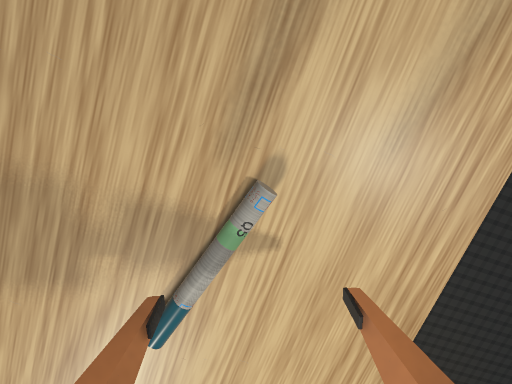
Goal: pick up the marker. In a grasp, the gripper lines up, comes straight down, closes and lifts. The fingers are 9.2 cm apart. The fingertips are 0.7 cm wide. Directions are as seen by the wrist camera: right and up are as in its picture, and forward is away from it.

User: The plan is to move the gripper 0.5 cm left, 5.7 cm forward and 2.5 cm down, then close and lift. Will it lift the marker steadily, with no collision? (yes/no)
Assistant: no
